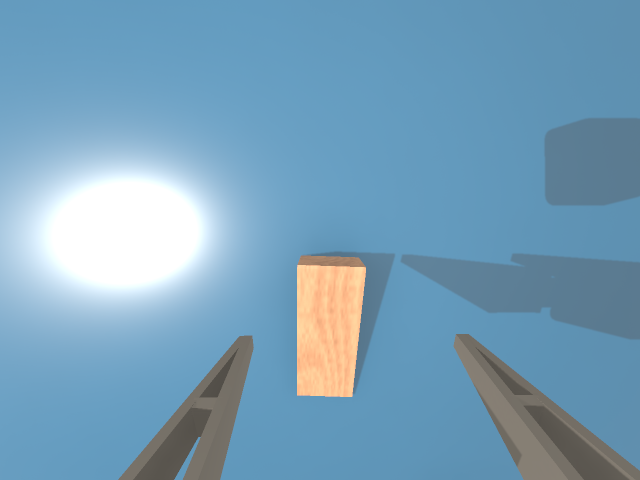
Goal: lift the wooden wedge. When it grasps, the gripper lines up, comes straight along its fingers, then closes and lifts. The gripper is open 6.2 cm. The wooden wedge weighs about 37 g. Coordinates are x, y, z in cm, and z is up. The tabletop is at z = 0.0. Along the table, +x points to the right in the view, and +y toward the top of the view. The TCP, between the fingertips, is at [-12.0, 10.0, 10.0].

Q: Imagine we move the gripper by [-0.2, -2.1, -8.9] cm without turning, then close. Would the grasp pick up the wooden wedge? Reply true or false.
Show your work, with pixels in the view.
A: Open fingertips: [284, 306] and [383, 305]
Their height above the table: 1.0 cm
Way in: clear.
The fingers overlap it by 1.2 cm from their tips.
Width at the pads: 3.7 cm
Once gripped, the pads press on it head-on.
Weight: about 37 g
Center of mass: [328, 313]
The pads can hold that.
Answer: true

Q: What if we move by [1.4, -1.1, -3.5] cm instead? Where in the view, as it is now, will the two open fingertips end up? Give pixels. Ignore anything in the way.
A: [304, 328] and [448, 327]

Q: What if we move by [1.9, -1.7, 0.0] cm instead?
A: [316, 393] and [513, 391]

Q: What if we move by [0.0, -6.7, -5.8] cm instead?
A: [281, 410] and [397, 409]
